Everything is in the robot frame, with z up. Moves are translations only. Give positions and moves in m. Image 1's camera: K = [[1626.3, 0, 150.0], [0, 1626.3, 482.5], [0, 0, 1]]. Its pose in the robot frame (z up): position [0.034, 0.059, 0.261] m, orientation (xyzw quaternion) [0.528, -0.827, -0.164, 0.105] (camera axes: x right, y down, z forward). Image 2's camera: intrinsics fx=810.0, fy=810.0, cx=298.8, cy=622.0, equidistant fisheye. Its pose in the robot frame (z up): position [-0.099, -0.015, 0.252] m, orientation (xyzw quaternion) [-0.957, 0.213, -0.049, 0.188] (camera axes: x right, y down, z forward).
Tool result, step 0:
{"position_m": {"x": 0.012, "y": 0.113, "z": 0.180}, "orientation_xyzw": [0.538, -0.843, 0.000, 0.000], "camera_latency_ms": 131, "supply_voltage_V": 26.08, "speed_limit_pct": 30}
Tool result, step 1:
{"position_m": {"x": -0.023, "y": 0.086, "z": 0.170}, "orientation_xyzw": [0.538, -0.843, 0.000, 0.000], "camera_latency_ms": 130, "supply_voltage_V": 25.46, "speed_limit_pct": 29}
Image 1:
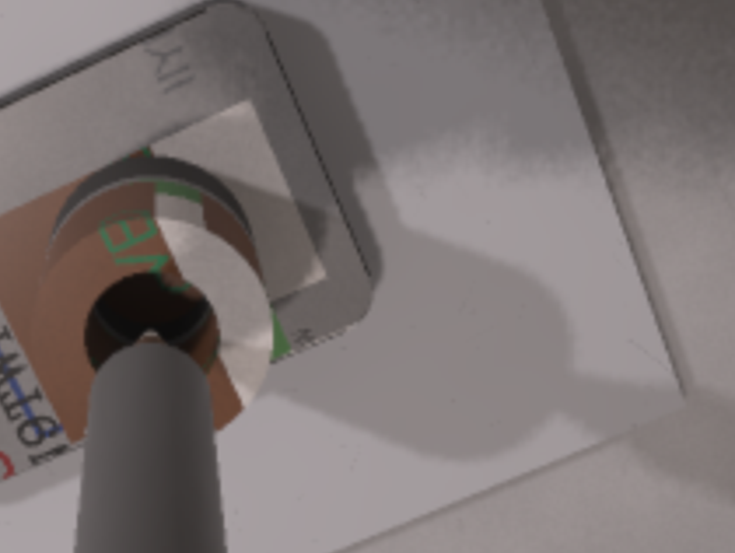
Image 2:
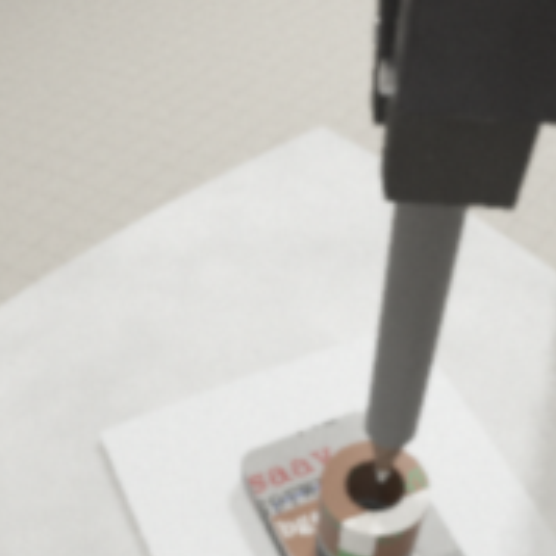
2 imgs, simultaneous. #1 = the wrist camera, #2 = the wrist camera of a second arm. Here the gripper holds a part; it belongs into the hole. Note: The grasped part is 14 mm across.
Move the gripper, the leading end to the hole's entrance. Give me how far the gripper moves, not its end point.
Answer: {"x": -0.001, "y": 0.000, "z": -0.003}
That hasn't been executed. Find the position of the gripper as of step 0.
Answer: {"x": 0.012, "y": 0.113, "z": 0.180}
